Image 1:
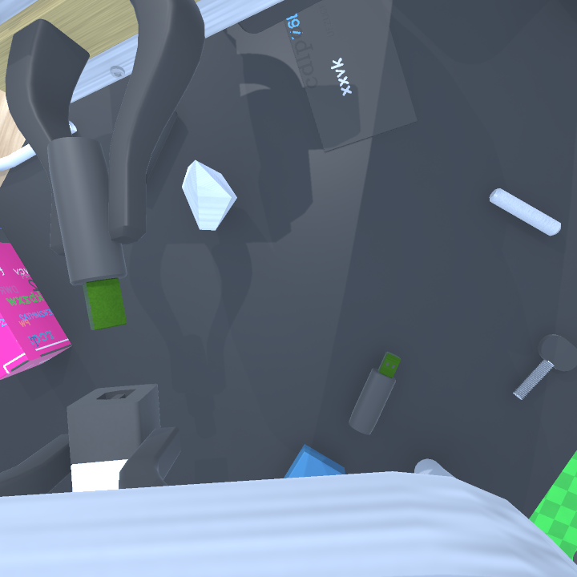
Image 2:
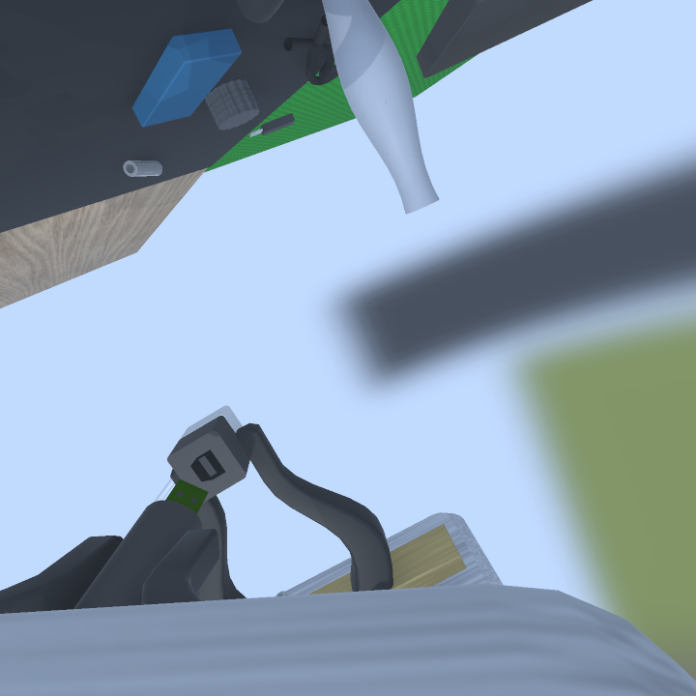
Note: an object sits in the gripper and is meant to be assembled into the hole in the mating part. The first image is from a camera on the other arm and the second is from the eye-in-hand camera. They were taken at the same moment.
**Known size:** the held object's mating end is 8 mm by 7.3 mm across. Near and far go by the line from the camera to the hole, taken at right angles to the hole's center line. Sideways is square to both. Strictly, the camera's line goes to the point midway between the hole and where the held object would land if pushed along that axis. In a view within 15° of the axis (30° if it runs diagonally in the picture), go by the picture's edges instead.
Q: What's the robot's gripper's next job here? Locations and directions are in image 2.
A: Tilt the object's tail end 3° right and 5° to the near side, pivoting on its leading end. Twist it 33° clockwise, as seen from its tail end. Move the object 1.2 mm right. Then slide it straight in.
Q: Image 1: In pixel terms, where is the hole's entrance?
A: (115, 394)
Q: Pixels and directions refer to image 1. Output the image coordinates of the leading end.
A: (108, 327)
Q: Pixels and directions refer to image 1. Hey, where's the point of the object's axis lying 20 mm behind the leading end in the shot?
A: (94, 250)
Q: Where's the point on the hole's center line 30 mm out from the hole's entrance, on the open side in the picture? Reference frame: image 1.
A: (107, 276)
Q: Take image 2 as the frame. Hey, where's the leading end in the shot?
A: (188, 496)
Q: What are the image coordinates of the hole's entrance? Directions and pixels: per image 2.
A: (207, 467)
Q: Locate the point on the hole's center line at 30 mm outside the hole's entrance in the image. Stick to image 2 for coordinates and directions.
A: (181, 524)
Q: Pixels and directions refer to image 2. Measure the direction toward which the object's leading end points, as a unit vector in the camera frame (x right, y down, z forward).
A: [0.00, -0.23, 0.97]
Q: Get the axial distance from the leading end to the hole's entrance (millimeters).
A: 17.1 mm
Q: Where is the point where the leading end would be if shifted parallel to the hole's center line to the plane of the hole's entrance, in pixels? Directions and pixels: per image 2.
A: (202, 467)
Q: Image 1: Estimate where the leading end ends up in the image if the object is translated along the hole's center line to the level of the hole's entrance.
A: (113, 394)
